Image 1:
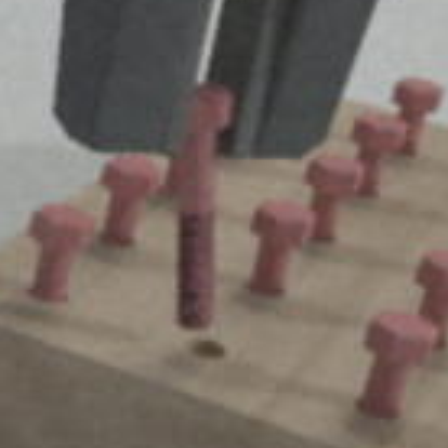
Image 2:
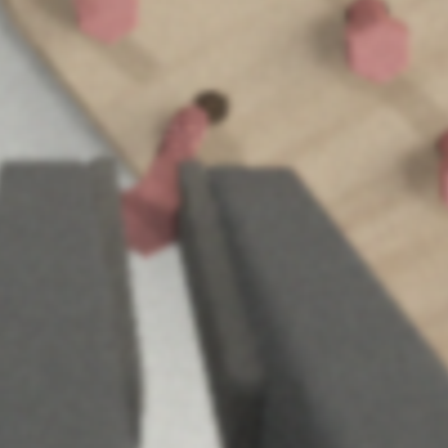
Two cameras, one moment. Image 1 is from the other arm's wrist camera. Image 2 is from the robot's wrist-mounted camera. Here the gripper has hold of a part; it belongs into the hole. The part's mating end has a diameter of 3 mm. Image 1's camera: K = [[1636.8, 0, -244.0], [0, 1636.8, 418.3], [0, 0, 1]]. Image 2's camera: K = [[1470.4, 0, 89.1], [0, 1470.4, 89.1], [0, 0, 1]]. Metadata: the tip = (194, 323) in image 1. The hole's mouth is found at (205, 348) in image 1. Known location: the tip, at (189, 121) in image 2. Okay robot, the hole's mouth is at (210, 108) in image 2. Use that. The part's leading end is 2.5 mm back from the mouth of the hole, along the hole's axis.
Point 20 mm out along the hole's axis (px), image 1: (264, 119)
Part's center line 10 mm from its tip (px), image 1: (196, 209)
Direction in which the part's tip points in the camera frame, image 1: [0.12, 0.86, 0.50]
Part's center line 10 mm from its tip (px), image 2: (167, 170)
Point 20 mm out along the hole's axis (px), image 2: (217, 237)
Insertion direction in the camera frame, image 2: [0.05, -0.45, 0.89]
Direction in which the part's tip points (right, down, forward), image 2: [0.23, -0.35, 0.91]
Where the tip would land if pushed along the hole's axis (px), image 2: (189, 107)
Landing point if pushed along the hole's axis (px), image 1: (187, 350)
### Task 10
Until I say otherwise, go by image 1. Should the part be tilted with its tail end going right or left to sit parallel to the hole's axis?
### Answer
Right
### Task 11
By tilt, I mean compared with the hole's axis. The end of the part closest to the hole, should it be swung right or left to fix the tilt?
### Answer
It should be swung left.
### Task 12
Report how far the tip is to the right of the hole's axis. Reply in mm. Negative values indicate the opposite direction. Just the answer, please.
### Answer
-1.3
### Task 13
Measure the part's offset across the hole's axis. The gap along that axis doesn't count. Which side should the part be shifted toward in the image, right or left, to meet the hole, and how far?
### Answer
Right, 1.3 mm
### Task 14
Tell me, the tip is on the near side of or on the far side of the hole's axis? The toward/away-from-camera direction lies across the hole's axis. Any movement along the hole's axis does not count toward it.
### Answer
Near side
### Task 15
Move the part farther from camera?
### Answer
Yes
